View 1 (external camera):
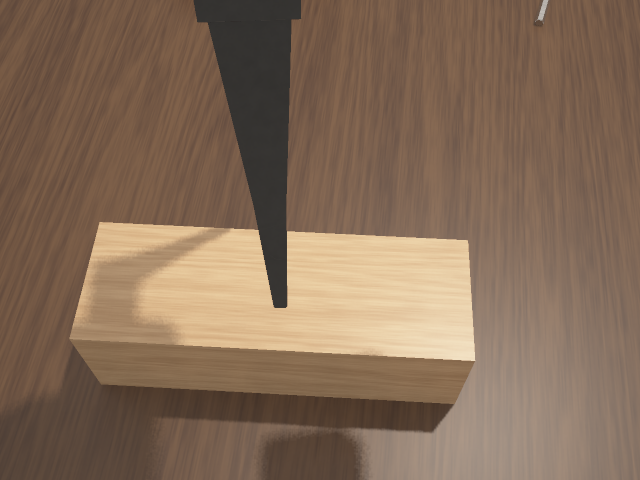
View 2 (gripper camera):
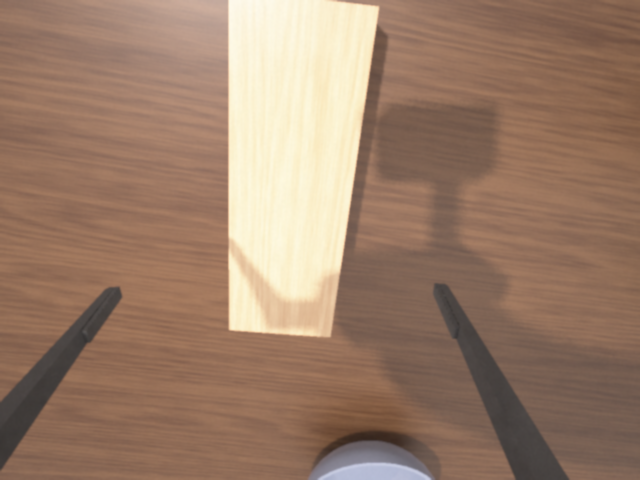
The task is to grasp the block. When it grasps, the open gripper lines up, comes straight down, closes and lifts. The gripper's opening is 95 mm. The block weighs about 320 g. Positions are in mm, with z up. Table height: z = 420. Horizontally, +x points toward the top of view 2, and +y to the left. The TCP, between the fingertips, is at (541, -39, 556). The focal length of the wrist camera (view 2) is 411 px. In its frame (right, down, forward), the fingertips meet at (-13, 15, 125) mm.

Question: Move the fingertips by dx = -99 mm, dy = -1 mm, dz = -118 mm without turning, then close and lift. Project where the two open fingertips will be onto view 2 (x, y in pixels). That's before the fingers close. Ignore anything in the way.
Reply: (230, 311) and (371, 309)

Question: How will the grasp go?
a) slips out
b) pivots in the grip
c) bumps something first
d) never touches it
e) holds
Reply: d
